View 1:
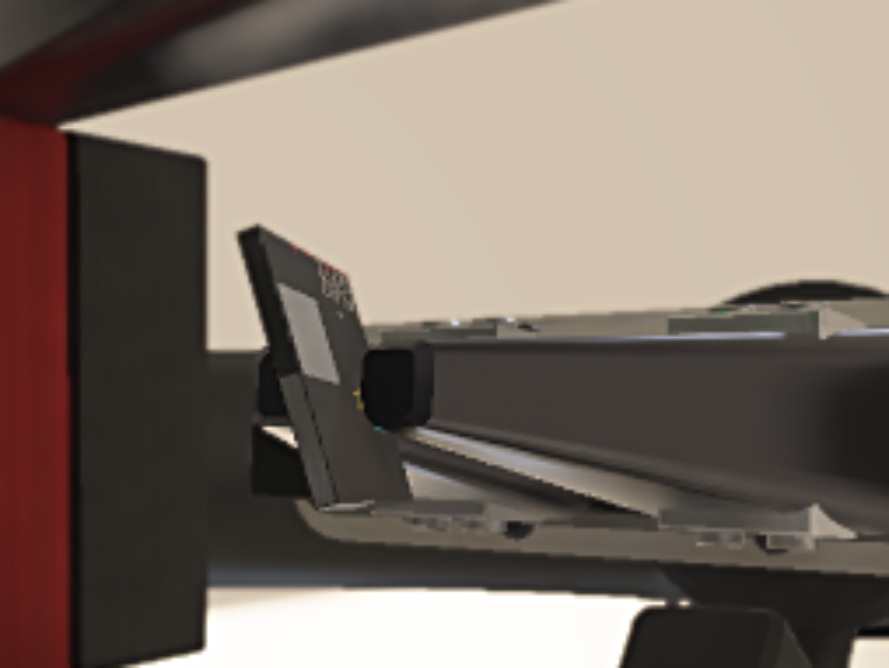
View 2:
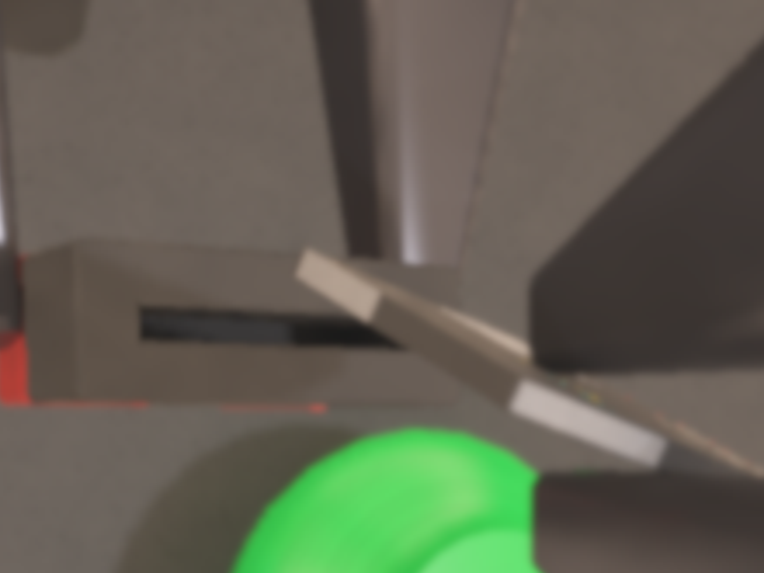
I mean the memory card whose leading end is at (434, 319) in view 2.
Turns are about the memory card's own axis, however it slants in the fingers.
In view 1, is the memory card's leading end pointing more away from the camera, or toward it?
toward
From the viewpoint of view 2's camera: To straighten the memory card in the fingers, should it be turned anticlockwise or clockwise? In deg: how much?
18° anticlockwise
